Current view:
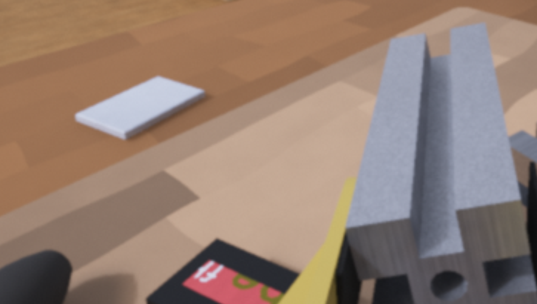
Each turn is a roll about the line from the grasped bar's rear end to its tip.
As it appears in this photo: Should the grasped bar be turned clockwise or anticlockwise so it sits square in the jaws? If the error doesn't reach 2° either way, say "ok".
clockwise
